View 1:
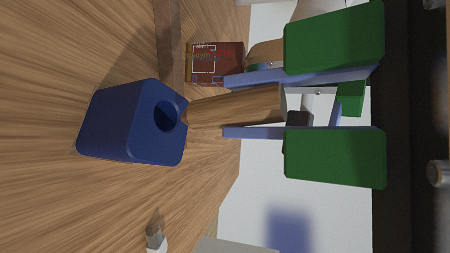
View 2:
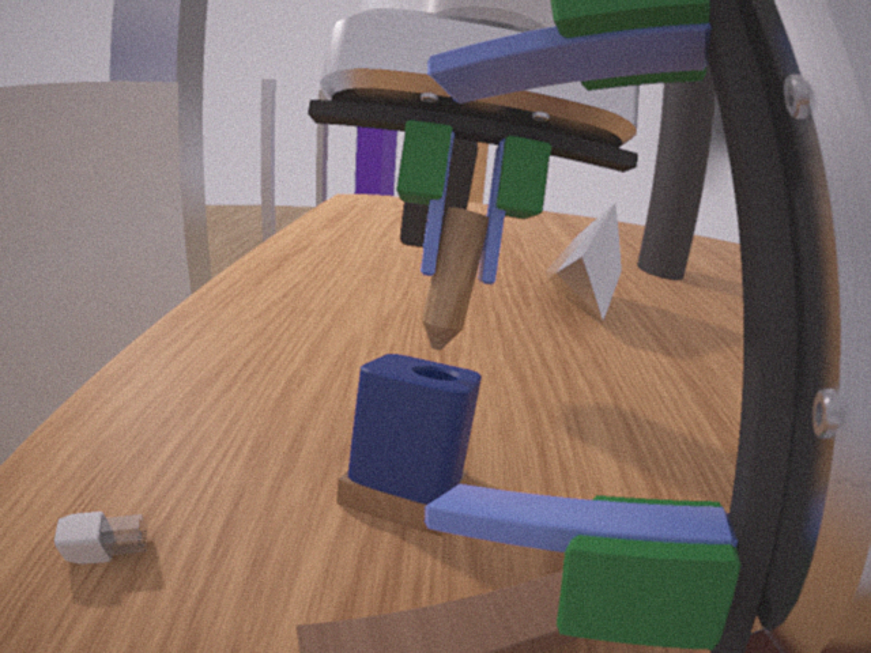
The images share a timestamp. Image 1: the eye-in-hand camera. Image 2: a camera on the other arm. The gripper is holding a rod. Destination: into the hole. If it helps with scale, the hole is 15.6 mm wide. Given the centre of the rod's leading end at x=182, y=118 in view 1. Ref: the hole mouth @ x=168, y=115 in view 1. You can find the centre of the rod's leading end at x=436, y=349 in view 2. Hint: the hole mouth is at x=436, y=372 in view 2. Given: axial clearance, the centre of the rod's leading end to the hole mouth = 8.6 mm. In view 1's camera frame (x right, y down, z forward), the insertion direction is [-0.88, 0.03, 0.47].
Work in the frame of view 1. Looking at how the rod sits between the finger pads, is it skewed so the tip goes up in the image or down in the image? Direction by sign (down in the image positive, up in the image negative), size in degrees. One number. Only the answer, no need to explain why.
5
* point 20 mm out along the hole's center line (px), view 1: x=200, y=113
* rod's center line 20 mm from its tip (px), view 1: x=218, y=112
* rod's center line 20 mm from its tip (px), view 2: x=449, y=292
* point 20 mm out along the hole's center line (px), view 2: x=445, y=316
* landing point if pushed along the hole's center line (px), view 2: x=432, y=373
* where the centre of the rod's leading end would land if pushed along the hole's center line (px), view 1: x=169, y=119

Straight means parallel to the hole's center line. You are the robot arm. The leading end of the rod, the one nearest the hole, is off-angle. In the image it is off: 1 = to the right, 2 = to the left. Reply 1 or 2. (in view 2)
2

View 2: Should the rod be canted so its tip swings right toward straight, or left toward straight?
Right
